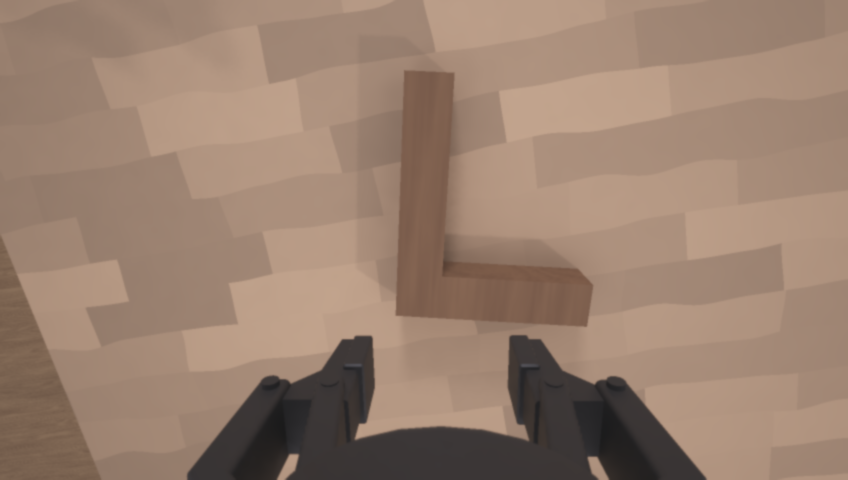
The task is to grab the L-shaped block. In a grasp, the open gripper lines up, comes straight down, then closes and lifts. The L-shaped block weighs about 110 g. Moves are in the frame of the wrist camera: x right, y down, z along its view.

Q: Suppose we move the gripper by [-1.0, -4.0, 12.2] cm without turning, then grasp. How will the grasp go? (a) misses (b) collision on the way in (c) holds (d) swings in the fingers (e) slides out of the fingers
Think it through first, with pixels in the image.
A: Open fingertips: [379, 237] and [451, 237]
Their height above the table: 2.3 cm
Way in: clear.
The fingers overlap it by 0.7 cm from their tips.
Width at the pads: 2.6 cm
Once gripped, the pads press on it head-on.
Weight: about 110 g
Center of mass: [458, 235], 2.2 cm horizontally from the middle of where it's gripped
The pads can hold that.
Answer: c

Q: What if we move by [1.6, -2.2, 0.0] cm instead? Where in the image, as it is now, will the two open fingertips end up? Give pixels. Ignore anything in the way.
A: [423, 293] and [558, 292]

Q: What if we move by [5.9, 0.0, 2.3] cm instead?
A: [541, 345] and [658, 345]

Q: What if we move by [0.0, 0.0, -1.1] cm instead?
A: [370, 371] and [514, 372]
